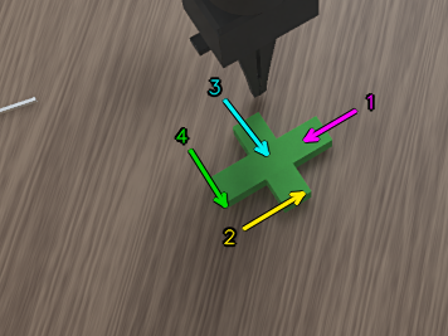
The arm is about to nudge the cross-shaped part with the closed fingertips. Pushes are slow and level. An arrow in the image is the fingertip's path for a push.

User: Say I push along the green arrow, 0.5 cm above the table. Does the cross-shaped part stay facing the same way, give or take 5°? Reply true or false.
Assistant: false

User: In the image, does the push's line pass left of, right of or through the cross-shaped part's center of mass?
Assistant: Left of it

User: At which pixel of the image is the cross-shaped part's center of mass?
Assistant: (271, 161)

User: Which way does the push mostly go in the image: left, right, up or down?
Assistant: down

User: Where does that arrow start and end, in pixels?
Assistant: From (190, 150) to (225, 205)
